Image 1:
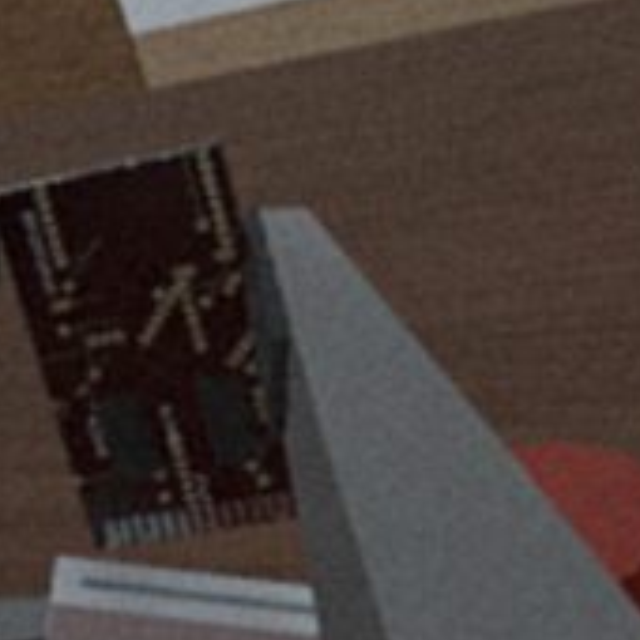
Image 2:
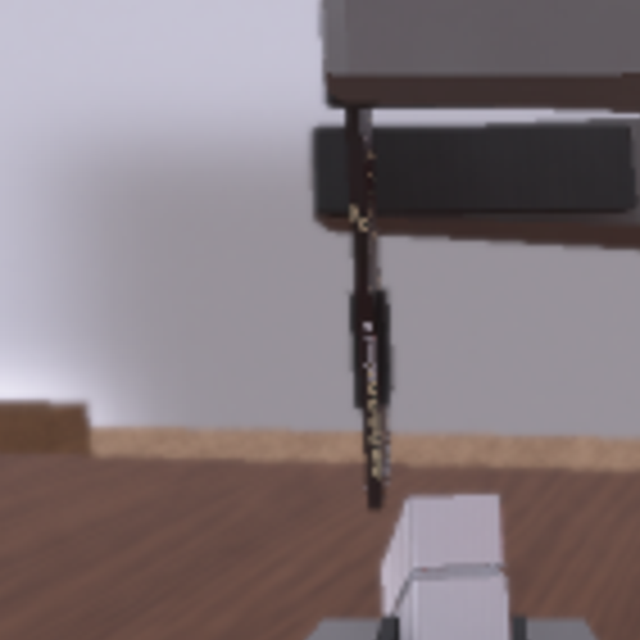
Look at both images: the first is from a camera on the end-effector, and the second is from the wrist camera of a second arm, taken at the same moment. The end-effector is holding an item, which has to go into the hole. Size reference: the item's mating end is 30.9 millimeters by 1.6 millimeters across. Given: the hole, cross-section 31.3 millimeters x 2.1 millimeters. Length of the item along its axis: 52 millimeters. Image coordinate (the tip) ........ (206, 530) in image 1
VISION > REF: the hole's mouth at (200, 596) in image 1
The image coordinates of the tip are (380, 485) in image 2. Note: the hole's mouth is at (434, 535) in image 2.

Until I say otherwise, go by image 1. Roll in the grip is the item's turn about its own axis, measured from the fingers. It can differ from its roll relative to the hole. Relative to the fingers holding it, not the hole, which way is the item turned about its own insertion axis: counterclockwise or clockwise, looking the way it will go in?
Clockwise
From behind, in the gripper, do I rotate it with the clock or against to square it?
against
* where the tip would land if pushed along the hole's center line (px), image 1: (200, 568)
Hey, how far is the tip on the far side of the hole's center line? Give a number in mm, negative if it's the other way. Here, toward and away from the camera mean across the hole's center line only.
5.6
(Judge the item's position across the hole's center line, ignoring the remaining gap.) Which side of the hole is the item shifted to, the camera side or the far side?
The far side, 5.6 mm.
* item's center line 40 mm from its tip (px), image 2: (359, 123)
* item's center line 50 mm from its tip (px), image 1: (106, 183)
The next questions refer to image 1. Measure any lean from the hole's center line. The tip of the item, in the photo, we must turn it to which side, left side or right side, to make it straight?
left
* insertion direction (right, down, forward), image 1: [-0.13, 0.97, 0.22]
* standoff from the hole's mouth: 6.0 mm
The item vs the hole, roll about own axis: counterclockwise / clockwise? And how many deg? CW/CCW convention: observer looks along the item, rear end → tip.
clockwise, 7 degrees
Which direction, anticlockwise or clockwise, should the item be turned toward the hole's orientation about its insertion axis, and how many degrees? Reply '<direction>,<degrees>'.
anticlockwise,7
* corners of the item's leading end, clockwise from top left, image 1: (98, 544), (319, 508), (319, 515), (96, 551)
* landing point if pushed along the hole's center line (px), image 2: (383, 538)
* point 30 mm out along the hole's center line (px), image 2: (417, 285)
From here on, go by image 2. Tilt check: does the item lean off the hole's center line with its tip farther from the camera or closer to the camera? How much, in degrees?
farther, 23 degrees
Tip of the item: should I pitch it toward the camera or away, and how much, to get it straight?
Toward, 23°
